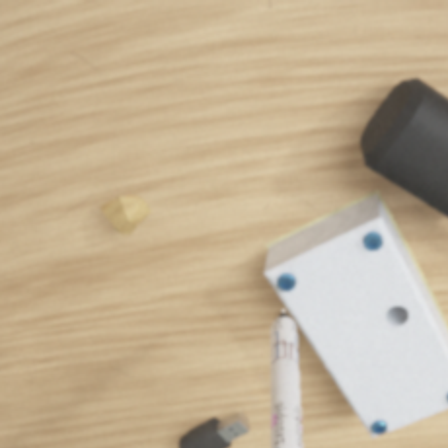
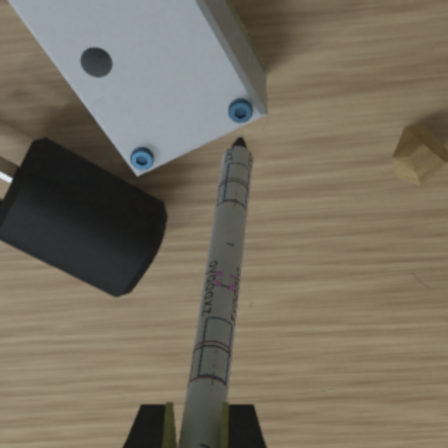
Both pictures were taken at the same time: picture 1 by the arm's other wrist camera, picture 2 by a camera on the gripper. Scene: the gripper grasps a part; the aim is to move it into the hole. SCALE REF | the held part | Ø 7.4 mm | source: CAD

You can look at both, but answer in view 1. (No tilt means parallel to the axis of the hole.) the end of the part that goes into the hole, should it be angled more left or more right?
right
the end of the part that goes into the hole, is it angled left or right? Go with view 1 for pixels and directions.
left
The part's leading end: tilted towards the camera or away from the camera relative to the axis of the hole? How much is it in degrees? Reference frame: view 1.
Away, 1 degree
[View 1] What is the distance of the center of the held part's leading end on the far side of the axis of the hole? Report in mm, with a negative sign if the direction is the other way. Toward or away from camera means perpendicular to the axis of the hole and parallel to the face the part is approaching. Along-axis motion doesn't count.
-13
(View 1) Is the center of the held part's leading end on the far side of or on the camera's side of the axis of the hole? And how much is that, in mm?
Camera's side, 13 mm
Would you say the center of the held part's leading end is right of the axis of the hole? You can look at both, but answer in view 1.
No
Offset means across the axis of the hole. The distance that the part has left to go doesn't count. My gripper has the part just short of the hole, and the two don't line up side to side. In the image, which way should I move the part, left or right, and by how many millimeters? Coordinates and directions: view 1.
Right, 37 mm
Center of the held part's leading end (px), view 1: (283, 310)
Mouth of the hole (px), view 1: (397, 316)
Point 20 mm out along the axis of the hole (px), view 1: (402, 347)
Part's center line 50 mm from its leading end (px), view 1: (285, 407)
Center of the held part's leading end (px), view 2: (241, 135)
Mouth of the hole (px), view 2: (96, 62)
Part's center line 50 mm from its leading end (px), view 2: (224, 264)
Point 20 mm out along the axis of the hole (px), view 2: (85, 100)
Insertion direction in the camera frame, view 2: [0.00, -0.71, 0.70]
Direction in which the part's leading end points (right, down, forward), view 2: [0.07, -0.72, 0.69]
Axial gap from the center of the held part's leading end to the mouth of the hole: 16 mm
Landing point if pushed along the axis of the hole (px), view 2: (241, 102)
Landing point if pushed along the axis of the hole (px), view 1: (286, 286)
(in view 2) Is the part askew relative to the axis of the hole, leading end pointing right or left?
Right
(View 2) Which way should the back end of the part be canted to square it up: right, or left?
It should be canted right.
